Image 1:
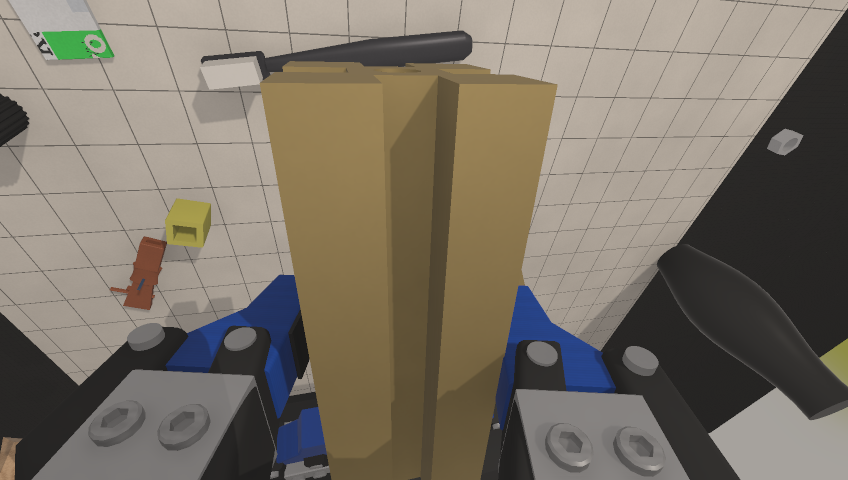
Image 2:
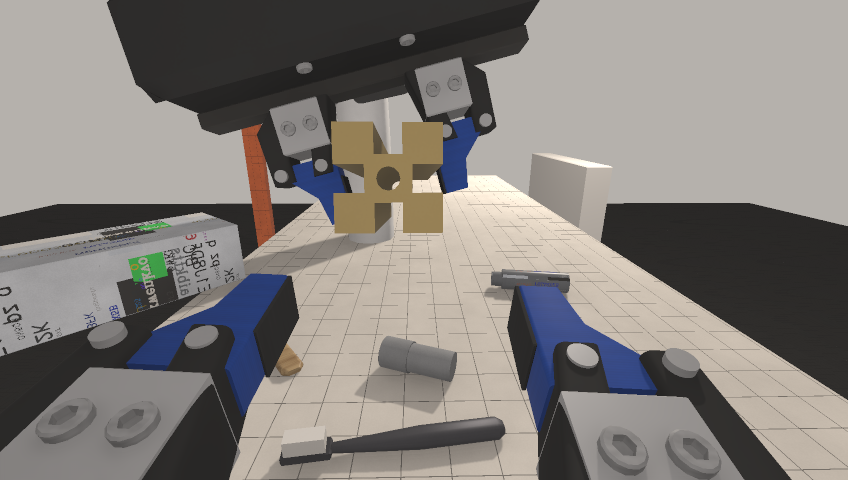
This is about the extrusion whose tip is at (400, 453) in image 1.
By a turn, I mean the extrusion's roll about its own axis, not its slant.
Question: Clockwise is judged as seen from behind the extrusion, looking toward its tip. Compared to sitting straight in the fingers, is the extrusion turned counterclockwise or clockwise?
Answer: counterclockwise

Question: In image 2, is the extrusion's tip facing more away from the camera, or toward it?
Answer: toward

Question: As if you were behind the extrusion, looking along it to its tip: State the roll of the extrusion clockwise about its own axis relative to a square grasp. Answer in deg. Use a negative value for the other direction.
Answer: -15

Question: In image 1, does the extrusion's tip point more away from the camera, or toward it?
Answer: away

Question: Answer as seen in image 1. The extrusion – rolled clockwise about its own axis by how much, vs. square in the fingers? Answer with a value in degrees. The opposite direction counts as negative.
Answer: -15

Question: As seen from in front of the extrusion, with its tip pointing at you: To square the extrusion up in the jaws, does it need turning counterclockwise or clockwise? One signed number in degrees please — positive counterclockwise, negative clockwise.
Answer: 15
